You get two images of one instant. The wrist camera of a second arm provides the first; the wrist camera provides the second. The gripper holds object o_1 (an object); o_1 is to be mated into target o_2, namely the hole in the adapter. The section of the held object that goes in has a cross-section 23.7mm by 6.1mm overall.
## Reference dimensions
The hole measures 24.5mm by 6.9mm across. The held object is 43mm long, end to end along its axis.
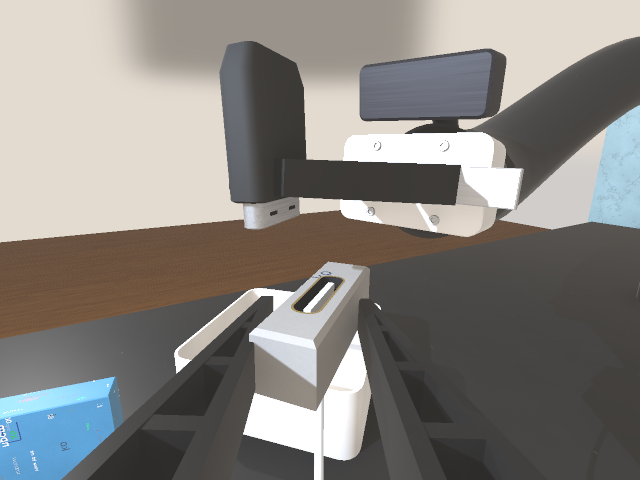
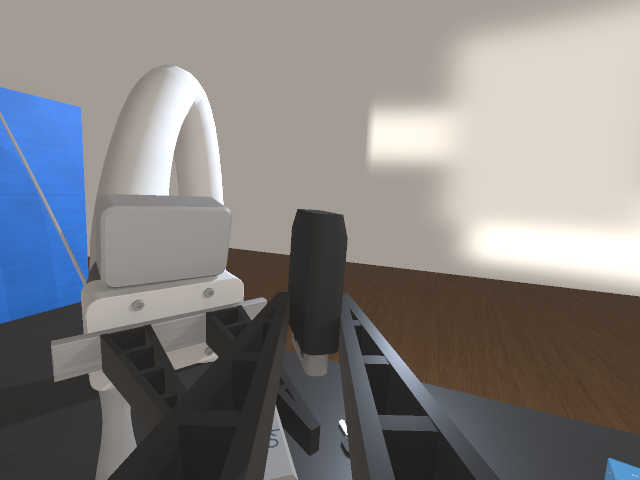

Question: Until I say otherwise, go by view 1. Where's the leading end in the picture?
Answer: [274, 220]
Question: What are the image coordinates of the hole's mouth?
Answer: [320, 292]
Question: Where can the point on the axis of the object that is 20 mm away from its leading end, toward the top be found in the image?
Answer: [270, 149]
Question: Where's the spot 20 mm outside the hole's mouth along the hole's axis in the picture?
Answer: [320, 220]
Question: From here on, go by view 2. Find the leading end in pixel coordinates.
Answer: [307, 355]
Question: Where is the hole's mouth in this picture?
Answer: [252, 411]
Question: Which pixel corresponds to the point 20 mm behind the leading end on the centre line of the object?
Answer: [312, 290]
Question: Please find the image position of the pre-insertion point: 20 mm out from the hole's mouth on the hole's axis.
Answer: [253, 348]
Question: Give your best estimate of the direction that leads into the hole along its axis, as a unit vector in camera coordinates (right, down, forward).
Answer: [-0.04, 0.99, 0.12]
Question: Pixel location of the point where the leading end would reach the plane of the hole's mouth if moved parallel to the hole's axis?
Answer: [305, 411]
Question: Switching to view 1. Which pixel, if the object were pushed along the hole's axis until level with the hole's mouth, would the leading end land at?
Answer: [276, 279]
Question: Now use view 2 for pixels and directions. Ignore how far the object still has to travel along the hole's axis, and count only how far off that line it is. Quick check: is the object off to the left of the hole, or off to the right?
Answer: It's off to the right.
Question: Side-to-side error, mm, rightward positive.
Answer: 16.1 mm
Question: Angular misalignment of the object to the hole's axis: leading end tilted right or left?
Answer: Left
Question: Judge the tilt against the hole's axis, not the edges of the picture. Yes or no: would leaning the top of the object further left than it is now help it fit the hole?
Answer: yes
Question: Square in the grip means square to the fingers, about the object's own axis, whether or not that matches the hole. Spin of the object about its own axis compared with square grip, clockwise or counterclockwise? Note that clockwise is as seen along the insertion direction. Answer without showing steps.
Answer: Counterclockwise
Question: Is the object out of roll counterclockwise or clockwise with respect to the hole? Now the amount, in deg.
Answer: Clockwise, 3 deg
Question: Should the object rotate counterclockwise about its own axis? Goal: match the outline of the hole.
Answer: Yes
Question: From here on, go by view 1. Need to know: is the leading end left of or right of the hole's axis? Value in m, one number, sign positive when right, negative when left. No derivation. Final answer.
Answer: -0.0125
